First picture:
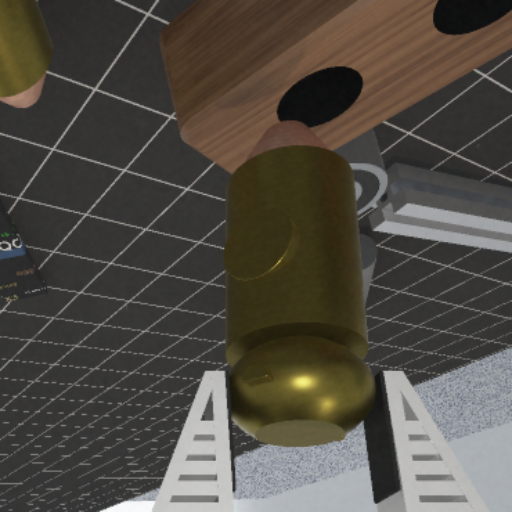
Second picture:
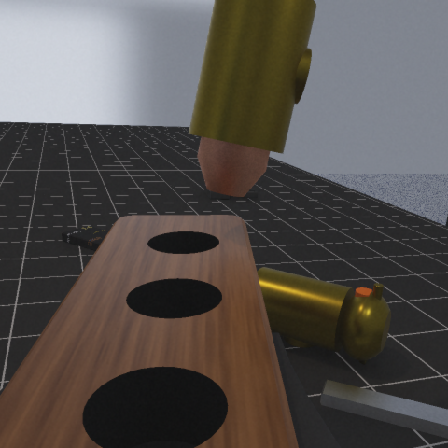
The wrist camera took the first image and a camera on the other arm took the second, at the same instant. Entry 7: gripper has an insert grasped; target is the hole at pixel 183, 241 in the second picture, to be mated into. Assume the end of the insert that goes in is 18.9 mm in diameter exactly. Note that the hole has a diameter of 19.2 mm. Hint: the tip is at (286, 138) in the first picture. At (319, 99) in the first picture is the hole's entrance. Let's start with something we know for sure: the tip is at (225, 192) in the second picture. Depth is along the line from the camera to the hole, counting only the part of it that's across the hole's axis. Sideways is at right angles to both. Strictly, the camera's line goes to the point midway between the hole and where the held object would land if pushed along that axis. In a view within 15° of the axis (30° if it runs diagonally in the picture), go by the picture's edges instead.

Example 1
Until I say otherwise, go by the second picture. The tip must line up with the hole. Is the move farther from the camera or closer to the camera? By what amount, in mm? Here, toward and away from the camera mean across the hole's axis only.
closer, 5.6 mm

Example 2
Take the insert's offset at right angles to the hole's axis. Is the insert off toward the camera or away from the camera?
away from the camera

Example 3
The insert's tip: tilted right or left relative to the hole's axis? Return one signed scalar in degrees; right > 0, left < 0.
-12

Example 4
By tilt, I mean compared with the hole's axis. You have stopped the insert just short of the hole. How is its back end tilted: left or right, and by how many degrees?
Right, 12°

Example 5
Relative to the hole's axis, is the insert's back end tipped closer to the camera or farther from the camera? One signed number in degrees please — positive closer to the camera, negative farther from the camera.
-6
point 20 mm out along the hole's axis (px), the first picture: (342, 174)
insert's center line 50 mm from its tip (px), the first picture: (295, 349)
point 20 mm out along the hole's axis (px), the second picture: (182, 167)
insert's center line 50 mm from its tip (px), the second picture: (265, 2)
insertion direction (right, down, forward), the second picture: [0.00, 0.96, 0.29]
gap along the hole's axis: 12.2 mm
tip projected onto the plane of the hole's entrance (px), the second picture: (225, 235)
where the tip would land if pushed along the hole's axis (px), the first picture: (273, 91)

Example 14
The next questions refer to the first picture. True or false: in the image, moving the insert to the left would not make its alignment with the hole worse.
False
